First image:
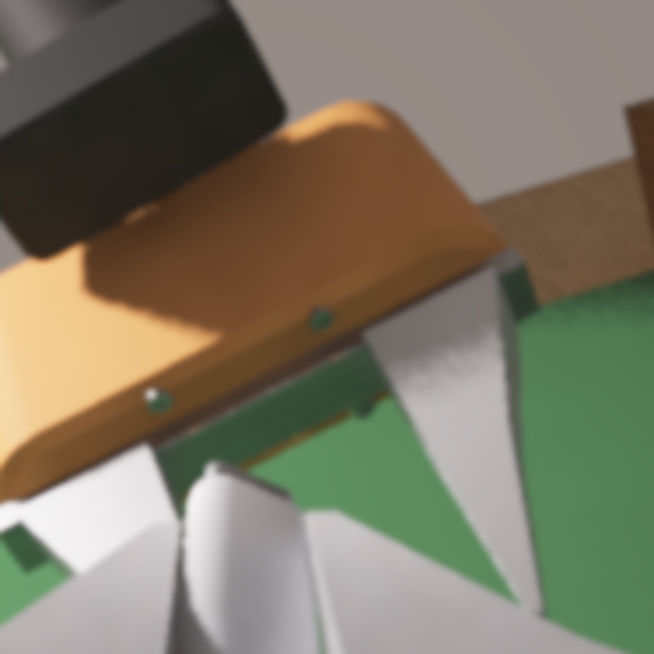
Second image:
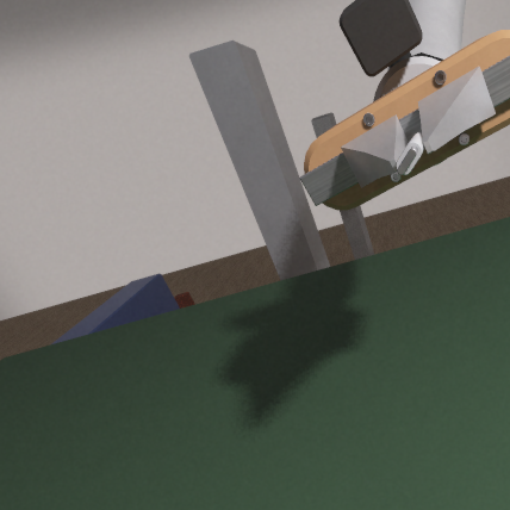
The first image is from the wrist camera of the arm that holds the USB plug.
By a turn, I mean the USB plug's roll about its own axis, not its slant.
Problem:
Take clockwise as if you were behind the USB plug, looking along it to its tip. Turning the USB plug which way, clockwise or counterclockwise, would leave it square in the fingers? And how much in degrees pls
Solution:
28° counterclockwise
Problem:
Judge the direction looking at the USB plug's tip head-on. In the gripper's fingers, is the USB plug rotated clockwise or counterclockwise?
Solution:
Counterclockwise
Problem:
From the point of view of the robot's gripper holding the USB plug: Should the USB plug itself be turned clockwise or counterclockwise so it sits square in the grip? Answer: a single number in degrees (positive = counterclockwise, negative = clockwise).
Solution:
28
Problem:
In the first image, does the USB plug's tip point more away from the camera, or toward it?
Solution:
Away
